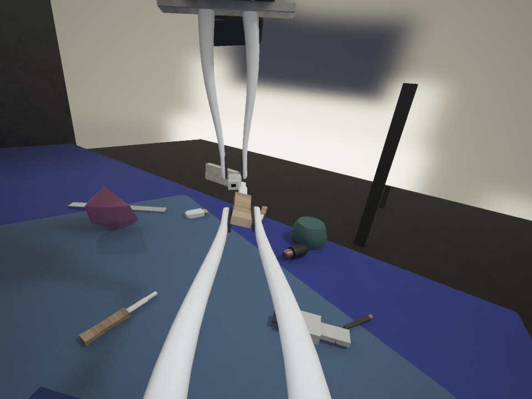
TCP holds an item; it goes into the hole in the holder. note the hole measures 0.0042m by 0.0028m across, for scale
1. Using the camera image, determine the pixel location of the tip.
(243, 183)

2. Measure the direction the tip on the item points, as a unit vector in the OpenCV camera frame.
[-0.07, -0.34, 0.94]

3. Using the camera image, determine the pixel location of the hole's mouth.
(233, 185)

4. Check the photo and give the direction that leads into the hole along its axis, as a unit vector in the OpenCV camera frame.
[-0.08, -0.34, 0.94]

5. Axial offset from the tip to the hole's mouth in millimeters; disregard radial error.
Can't tell exactly from this far: about 0 to 9 mm. A closer look would help.

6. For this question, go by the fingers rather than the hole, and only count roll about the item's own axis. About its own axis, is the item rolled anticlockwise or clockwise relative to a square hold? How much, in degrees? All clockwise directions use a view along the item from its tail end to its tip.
Unclear from this view: somewhere between 51 degrees clockwise and 3 degrees anticlockwise. A closer look or another angle would help.

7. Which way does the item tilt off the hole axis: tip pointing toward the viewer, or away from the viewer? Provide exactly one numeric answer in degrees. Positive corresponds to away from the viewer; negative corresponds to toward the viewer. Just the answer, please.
0

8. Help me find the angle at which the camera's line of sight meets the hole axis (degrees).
17 degrees

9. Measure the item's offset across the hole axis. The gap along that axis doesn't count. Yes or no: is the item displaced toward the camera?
Yes

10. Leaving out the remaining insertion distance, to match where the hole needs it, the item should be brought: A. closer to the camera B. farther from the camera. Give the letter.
B

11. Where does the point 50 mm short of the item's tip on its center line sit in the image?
(242, 206)

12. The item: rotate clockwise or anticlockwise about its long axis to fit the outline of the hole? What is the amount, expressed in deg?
Can't tell exactly from this view: somewhere between 9 degrees anticlockwise and 64 degrees anticlockwise. A closer look or another angle would help.

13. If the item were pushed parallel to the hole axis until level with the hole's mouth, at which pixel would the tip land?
(243, 183)
